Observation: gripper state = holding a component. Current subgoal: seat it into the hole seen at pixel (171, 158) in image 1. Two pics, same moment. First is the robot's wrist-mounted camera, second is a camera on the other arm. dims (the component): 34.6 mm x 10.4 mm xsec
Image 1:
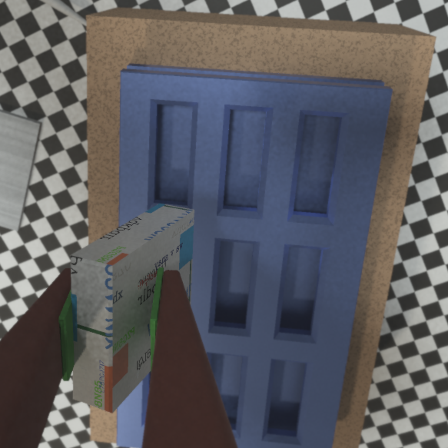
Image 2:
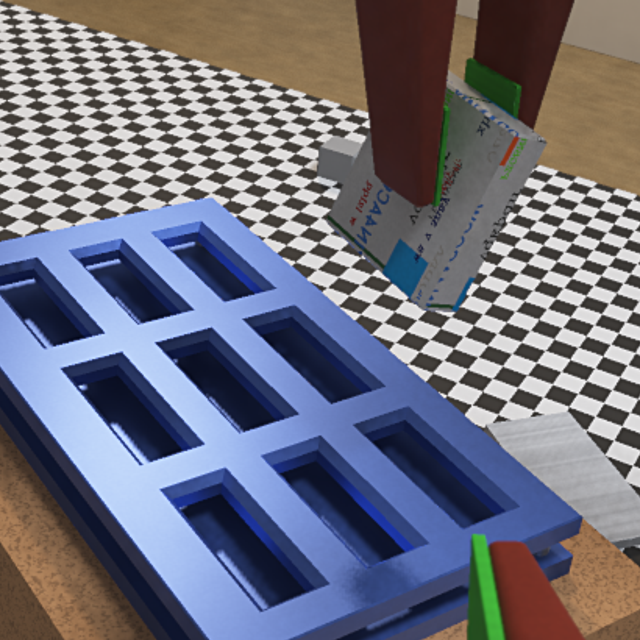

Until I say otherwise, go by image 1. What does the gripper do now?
Swing the component's rear end 20° right, pivoting on its leading end. Roll it 2° clockwise, as seen from its rear end. Shift the component 10.9 mm left and 14.0 mm towards the camera. Then slide it straight in.

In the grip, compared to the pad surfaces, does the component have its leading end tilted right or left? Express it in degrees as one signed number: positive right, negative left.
+24
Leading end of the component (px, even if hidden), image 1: (175, 265)
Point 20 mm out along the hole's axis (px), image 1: (163, 178)
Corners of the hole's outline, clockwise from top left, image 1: (156, 105), (192, 107), (186, 208), (152, 205)
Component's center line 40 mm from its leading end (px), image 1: (92, 335)
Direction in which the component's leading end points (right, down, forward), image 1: [0.42, -0.20, 0.89]
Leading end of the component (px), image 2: (388, 267)
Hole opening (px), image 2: (433, 464)
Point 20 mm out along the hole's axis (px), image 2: (446, 390)
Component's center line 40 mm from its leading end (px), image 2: (473, 100)
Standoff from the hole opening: 43.7 mm
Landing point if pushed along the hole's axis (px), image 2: (364, 433)
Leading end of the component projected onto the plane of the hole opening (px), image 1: (190, 203)

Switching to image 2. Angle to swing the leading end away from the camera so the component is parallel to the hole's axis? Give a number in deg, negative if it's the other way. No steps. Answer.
+11

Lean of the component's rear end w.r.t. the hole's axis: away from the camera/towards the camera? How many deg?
Away, 11°
